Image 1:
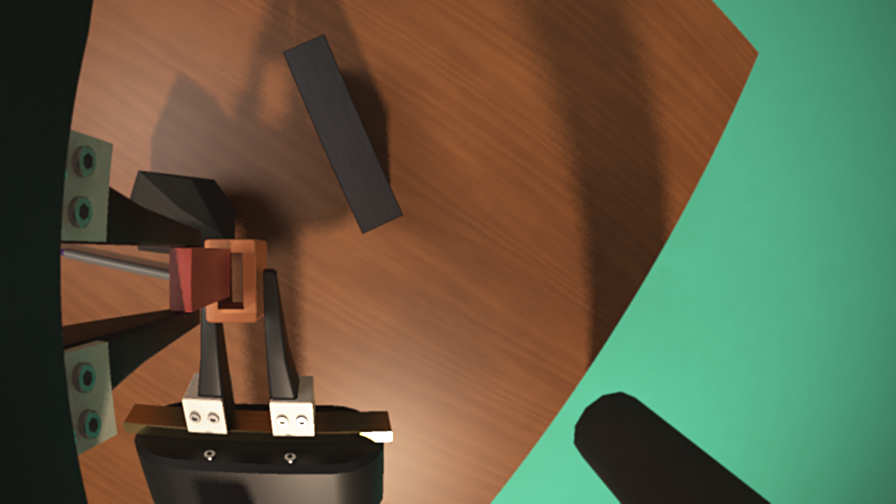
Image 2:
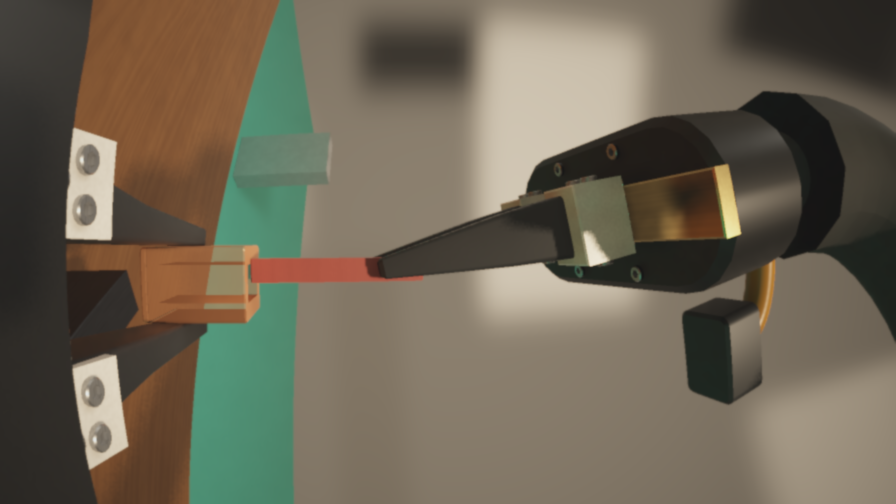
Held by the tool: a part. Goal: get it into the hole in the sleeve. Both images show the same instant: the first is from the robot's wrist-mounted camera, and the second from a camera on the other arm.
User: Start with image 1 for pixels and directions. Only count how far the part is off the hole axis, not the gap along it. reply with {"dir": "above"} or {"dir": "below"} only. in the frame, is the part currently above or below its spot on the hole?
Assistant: {"dir": "above"}

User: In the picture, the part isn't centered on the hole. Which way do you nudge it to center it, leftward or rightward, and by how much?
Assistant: Rightward, 3 mm

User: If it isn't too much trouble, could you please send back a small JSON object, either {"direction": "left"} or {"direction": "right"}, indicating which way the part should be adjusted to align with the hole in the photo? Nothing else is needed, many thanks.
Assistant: {"direction": "right"}

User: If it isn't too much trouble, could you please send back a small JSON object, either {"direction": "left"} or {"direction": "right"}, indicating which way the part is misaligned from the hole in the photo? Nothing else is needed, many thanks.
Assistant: {"direction": "left"}
